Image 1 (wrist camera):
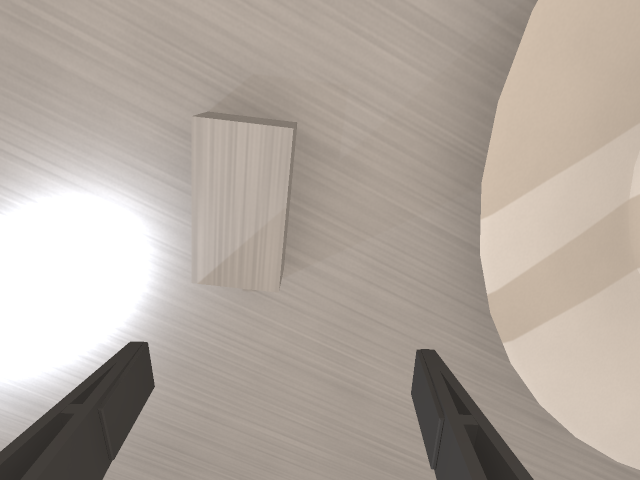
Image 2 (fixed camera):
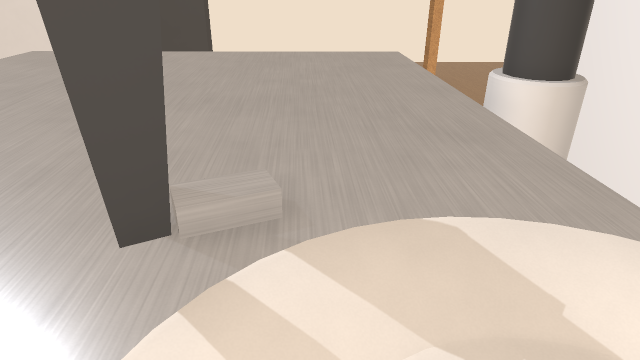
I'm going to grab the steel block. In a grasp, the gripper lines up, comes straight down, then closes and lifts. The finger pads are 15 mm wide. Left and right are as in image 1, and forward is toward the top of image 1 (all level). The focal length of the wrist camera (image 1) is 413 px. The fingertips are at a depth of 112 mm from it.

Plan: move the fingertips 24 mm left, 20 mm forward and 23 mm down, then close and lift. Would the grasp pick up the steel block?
Yes
